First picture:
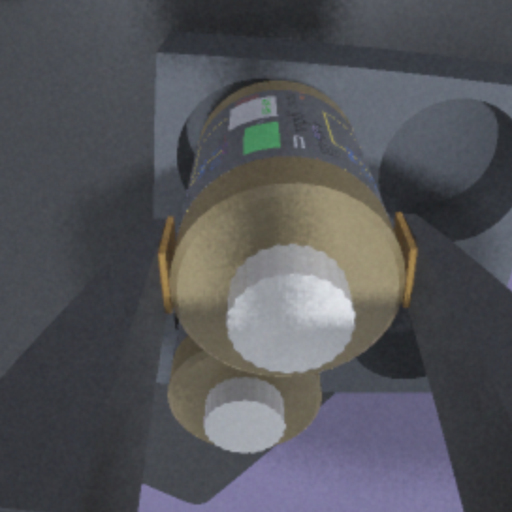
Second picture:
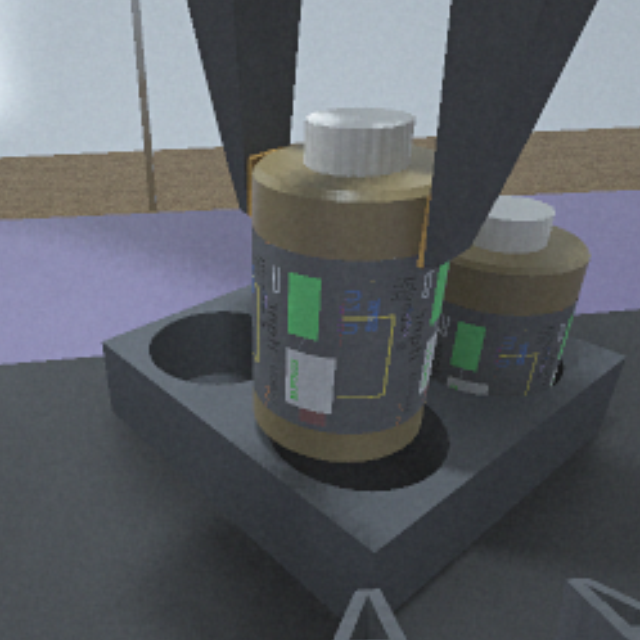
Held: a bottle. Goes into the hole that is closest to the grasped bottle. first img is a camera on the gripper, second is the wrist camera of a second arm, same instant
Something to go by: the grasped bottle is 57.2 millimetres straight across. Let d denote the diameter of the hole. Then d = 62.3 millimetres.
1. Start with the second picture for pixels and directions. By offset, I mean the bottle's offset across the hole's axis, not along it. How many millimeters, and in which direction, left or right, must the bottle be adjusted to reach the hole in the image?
7.6 mm, right
